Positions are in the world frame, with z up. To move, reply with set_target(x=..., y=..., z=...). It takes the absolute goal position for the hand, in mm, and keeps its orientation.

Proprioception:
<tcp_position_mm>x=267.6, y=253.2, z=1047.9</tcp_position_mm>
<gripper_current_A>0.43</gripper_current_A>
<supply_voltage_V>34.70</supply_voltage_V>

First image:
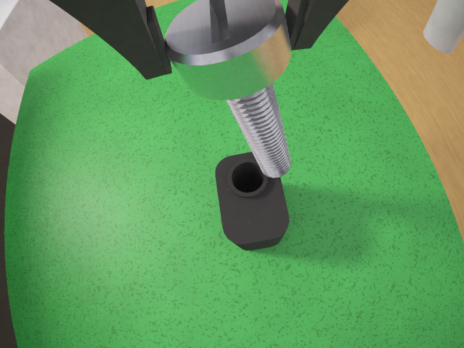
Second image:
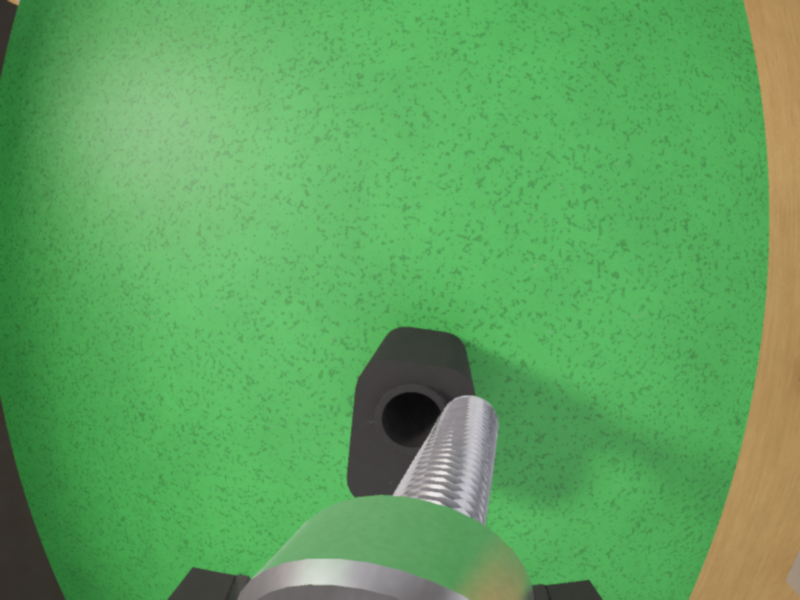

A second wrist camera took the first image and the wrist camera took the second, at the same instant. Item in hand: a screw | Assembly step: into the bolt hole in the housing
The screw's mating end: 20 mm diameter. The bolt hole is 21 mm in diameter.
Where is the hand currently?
x=267.6, y=253.2, z=1047.9
